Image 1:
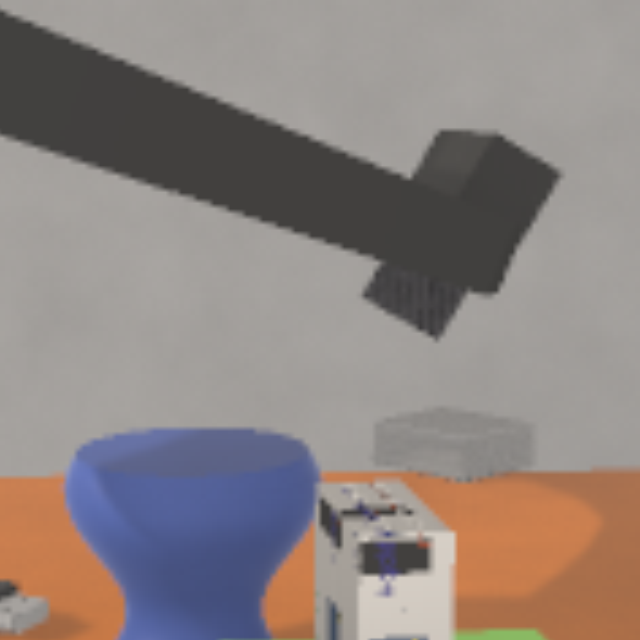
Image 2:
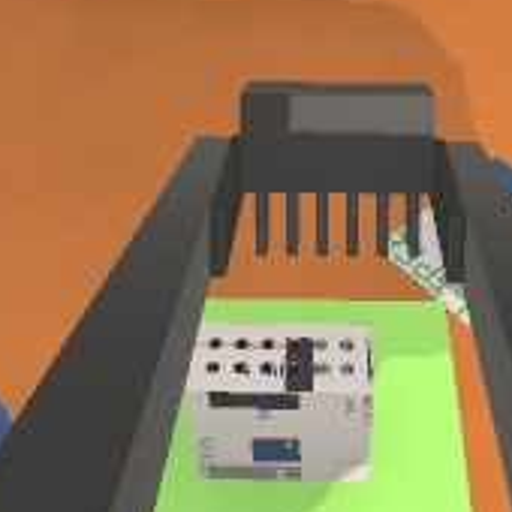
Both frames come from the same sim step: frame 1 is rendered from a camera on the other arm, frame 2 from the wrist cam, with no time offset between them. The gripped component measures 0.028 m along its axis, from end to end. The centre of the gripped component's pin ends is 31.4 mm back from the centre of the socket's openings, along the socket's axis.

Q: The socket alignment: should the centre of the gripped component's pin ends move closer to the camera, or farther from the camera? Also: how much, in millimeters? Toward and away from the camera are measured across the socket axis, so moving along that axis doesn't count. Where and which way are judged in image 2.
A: 0.7 mm farther
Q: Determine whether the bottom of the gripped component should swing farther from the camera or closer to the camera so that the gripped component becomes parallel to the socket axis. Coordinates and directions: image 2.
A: farther
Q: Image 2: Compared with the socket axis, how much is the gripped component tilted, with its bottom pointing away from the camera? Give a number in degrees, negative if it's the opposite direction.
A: -31
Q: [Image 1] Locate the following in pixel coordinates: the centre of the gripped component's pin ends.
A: (397, 317)
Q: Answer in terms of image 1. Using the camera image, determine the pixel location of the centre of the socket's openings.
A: (381, 505)
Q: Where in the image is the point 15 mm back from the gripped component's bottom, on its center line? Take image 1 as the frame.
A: (451, 227)
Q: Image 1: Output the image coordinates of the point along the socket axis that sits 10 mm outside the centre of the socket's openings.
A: (382, 444)
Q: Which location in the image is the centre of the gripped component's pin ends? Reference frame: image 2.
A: (337, 249)
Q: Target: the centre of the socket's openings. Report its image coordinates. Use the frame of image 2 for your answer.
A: (280, 354)
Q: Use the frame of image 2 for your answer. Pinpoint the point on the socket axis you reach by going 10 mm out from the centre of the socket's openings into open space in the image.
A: (279, 322)
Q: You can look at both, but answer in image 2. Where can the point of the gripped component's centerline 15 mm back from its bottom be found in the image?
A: (337, 162)
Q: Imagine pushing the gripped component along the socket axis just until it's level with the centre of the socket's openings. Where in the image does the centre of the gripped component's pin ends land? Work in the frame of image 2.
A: (334, 357)
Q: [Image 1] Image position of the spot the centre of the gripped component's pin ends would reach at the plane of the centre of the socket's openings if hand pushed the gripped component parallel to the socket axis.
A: (393, 521)
